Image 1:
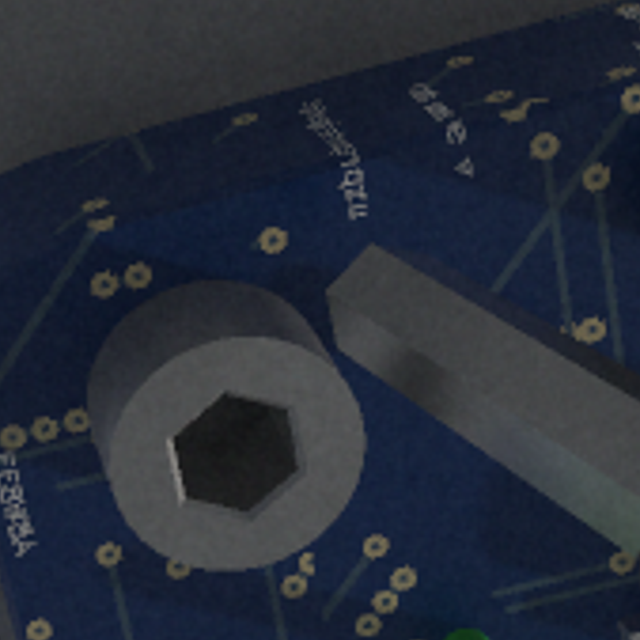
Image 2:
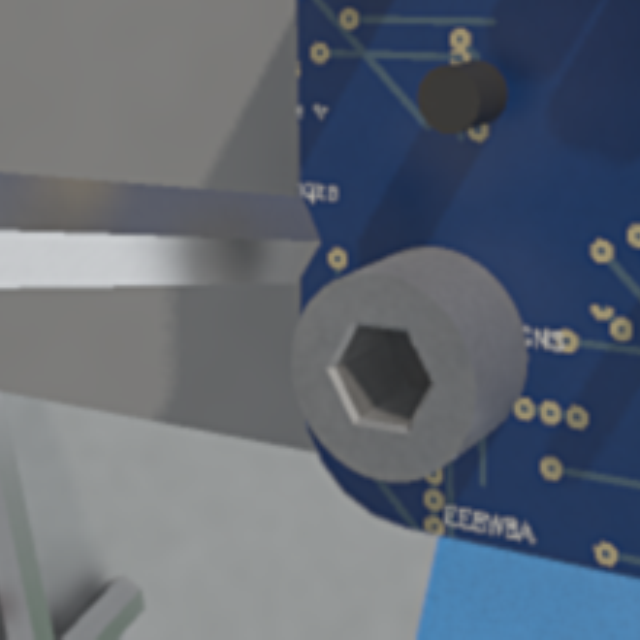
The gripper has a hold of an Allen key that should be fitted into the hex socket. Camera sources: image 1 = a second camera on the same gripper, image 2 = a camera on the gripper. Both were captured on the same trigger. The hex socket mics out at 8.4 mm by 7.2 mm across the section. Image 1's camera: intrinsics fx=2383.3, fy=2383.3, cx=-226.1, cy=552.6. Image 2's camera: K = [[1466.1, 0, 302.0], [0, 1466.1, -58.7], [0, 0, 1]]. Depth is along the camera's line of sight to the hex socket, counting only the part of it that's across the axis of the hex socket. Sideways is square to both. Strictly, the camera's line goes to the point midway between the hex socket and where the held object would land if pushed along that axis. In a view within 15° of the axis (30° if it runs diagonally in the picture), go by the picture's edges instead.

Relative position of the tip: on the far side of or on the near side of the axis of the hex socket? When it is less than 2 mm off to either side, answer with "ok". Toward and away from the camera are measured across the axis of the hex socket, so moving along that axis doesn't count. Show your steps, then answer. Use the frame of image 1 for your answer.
Image 1: tip at [378, 299], hex socket at [237, 456]
Image 2: tip at [281, 237], hex socket at [380, 376]
Let g be the gap along the axis, d the offset away from image 1's camera, and s the offset to the right in image 1
s ≈ 12.0 mm
In image 1 it looks -4.8 mm out along the axis: 0.45 g + 0.89 d - 0.08 s = -4.8
In image 2 it looks 1.6 mm out along the axis: 0.53 g - 0.82 d - 0.22 s = 1.6
Solving: g = 0.7 mm, d = -4.7 mm
=> Near side

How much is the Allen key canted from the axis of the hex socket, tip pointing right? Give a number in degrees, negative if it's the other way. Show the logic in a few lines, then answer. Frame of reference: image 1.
Tip at [378, 299]
20 mm back along its center line: [548, 406]
If it were straight, that would be at [474, 430]
The difference has a component of 76.3 px right
At about 19.89 px/mm, that's 76.3 / 19.89 = 3.8 mm
Its rear end leans asin(3.8 / 20) = 11° that way, so its tip points left
=> -11

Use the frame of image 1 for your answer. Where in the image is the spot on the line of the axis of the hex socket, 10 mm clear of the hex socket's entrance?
[271, 525]

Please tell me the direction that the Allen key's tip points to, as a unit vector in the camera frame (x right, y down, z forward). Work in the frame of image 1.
[-0.21, -0.38, 0.90]

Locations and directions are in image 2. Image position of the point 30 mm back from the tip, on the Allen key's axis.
[29, 229]

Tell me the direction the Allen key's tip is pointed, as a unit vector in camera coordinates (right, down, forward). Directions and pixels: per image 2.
[0.51, 0.19, 0.84]

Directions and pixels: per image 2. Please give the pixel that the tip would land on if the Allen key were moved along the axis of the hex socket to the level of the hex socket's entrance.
[286, 236]

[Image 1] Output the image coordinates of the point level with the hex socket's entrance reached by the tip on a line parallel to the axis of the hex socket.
[375, 294]

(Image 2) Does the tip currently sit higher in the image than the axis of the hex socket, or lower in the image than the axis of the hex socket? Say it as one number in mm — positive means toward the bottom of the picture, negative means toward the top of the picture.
-12.6

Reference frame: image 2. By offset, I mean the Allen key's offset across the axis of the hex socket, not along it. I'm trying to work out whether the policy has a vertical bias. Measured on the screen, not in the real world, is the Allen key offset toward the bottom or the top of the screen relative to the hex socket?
Top
